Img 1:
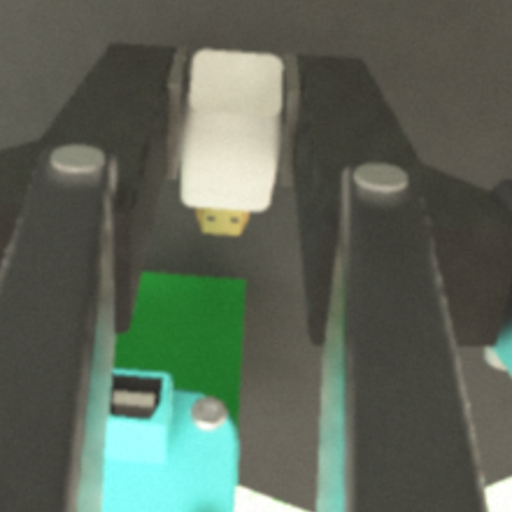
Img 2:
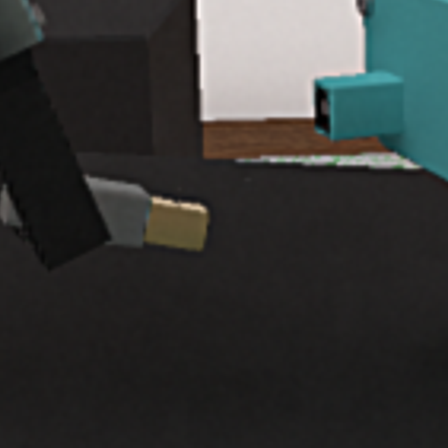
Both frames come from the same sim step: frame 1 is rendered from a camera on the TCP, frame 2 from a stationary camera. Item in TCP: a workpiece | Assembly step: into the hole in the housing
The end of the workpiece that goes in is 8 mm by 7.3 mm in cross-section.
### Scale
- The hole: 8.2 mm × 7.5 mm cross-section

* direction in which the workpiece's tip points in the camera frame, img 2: [0.91, 0.20, 0.36]
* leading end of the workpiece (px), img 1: [222, 213]
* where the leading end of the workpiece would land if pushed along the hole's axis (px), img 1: [218, 290]
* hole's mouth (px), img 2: [322, 109]
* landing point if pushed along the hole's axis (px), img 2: [307, 215]
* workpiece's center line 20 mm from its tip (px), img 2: [99, 210]
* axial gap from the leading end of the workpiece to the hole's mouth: 20.7 mm
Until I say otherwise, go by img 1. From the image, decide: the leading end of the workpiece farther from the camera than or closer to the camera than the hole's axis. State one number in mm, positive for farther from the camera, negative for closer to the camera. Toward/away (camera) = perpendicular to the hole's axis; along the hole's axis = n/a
21.5
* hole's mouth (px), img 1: [133, 396]
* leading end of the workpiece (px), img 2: [202, 228]
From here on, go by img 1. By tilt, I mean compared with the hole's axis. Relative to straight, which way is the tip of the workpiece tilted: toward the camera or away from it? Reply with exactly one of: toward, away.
away
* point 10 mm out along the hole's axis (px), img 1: [130, 365]
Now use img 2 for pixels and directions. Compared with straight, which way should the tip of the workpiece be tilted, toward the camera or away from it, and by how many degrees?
Toward the camera, 2°
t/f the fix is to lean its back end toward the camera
false
